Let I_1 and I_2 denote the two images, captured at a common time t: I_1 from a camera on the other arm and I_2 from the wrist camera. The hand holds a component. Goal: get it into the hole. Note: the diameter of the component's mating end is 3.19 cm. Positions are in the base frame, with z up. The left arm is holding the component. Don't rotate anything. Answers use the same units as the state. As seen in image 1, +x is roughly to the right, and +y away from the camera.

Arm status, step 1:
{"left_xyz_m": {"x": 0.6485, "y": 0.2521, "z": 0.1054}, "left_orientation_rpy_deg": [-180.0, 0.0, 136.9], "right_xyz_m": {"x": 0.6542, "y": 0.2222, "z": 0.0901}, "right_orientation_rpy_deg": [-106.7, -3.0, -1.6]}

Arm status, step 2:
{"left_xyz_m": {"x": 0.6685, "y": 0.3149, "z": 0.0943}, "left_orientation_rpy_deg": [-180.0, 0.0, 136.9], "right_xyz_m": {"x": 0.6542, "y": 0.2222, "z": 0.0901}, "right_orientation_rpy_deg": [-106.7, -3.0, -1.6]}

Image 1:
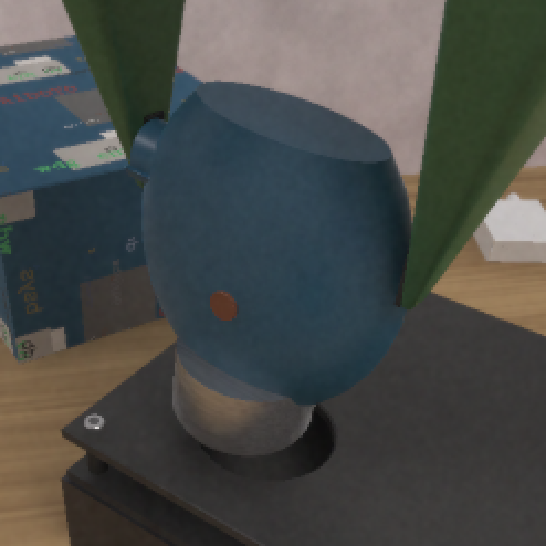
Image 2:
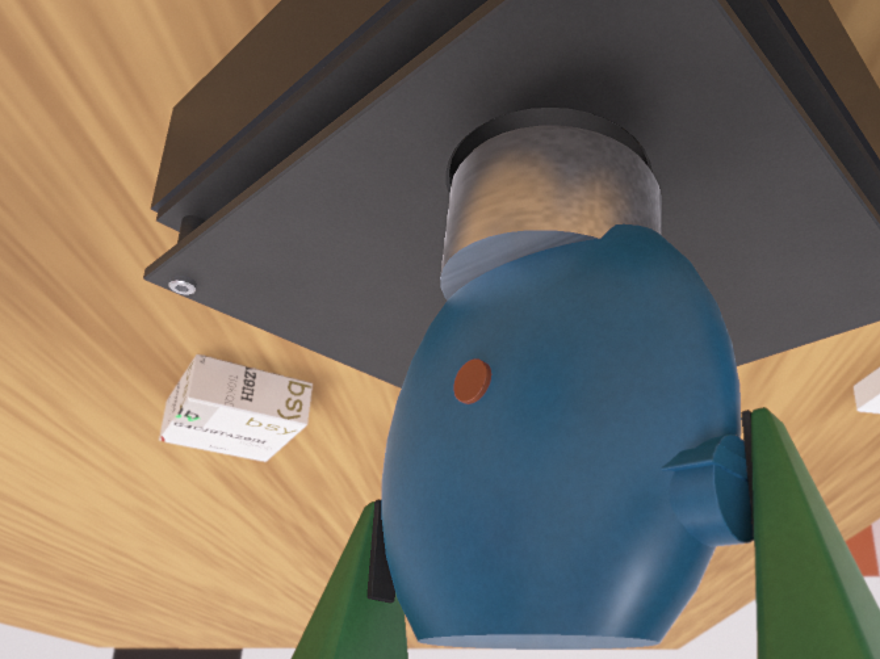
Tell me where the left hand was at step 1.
{"x": 0.6485, "y": 0.2521, "z": 0.1054}

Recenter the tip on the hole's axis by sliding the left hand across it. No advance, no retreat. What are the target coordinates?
{"x": 0.6749, "y": 0.3152, "z": 0.0943}
